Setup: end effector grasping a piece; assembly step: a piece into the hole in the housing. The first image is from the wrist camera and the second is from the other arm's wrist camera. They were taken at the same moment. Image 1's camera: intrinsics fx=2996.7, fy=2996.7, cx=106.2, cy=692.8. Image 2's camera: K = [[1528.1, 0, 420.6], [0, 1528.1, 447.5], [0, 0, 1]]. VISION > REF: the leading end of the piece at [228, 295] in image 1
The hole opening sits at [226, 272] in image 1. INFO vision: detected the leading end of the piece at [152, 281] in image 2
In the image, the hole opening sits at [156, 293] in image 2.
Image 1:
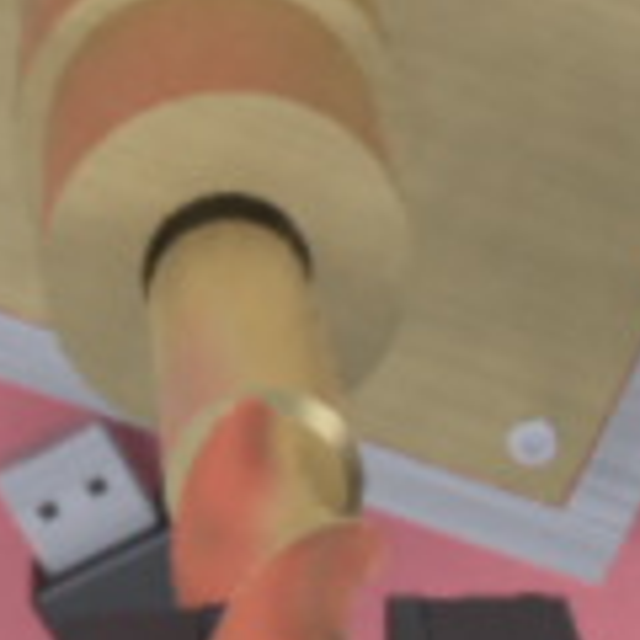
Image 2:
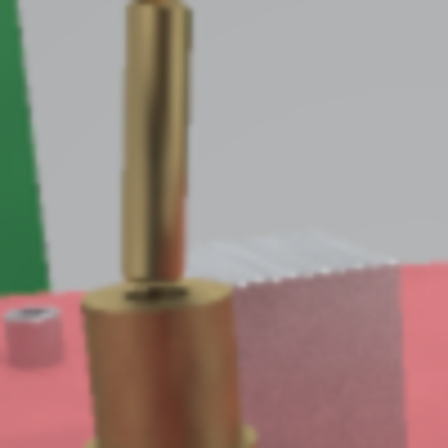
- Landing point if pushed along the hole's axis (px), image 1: [226, 283]
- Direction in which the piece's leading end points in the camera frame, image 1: [-0.01, -0.35, 0.94]
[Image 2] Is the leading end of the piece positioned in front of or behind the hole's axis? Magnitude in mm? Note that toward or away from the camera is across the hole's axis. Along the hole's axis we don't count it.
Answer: In front, 0.4 mm
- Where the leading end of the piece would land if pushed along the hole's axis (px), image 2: [153, 294]
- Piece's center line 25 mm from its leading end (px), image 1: [250, 407]
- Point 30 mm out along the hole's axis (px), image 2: [137, 86]
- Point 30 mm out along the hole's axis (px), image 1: [254, 488]
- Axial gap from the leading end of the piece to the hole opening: 2.0 mm
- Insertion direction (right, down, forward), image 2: [0.04, 0.95, 0.32]
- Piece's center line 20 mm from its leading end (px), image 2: [155, 143]
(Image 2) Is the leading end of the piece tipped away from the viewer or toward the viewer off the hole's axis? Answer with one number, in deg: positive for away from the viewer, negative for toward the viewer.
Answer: -5
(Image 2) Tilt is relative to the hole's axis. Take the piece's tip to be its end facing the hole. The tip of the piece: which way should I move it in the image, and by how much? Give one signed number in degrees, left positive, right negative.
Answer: -7°
